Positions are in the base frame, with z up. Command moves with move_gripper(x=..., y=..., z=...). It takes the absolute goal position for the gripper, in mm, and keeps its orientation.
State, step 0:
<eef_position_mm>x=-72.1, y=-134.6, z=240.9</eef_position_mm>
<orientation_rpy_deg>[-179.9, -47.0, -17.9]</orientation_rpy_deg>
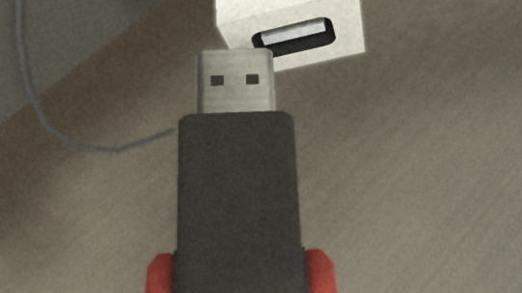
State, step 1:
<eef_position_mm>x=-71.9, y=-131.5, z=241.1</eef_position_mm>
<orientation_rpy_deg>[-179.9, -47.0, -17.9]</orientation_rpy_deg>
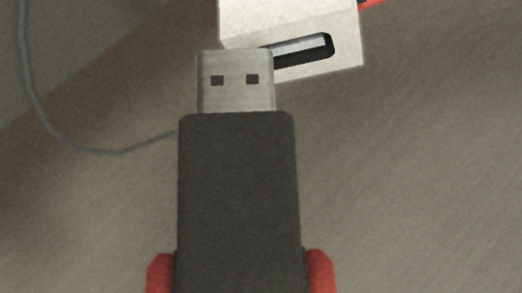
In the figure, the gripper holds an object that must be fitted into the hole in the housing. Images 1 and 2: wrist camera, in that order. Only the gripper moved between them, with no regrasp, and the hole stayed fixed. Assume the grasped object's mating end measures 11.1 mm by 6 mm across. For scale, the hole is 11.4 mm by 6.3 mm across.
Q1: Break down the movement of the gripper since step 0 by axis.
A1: x=0.2, y=3.1, z=0.2

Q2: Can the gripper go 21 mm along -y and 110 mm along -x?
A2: move_gripper(x=-181.9, y=-152.5, z=241.1)
